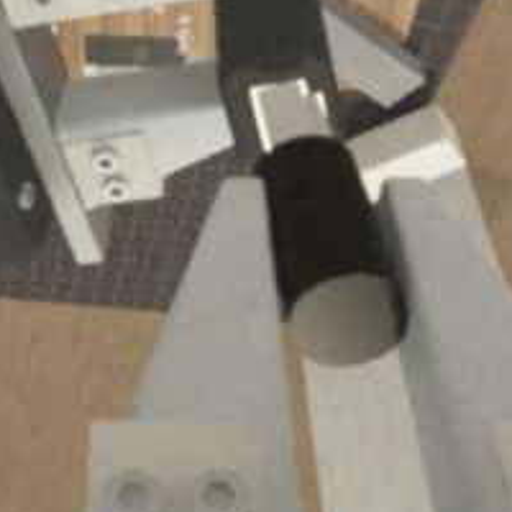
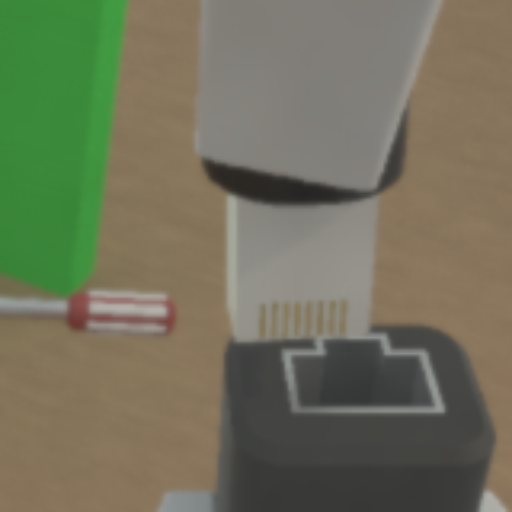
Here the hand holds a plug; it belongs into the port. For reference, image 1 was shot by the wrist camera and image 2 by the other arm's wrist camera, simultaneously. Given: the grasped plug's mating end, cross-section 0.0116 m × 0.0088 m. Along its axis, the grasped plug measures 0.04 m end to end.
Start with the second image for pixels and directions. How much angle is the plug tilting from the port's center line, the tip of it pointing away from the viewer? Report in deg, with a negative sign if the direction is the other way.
-6
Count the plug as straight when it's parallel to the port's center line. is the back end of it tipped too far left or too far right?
left
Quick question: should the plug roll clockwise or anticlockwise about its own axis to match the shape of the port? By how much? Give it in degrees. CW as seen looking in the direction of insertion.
Clockwise, 3°
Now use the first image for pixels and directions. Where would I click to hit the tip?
[284, 113]
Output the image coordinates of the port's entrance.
[284, 116]
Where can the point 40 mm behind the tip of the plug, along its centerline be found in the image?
[350, 321]
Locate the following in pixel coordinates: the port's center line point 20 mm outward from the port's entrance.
[296, 207]
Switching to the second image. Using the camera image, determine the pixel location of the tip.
[295, 320]
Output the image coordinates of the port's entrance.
[361, 380]
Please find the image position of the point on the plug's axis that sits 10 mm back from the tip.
[299, 221]
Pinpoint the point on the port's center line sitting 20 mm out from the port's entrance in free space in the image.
[387, 199]
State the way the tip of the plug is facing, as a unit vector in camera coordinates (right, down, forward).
[0.03, 0.88, 0.47]
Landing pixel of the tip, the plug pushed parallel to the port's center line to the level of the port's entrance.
[289, 376]
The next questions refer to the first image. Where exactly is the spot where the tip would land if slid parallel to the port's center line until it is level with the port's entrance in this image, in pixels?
[280, 85]
